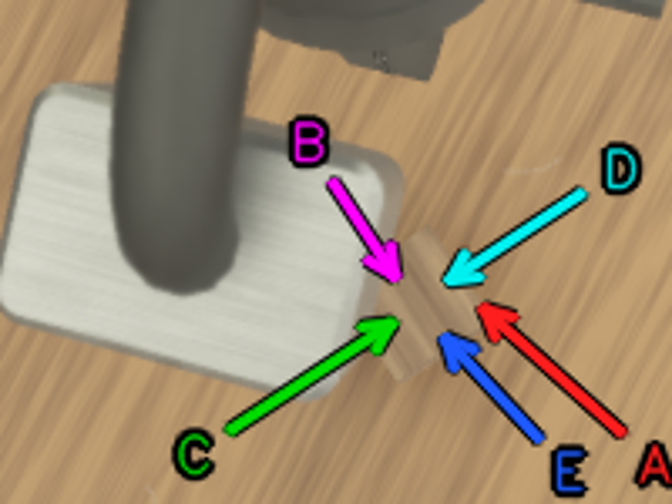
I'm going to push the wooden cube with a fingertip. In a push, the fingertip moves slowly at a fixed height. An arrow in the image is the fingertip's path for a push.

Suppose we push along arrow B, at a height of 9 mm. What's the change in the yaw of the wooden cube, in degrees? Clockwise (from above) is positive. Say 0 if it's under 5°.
0
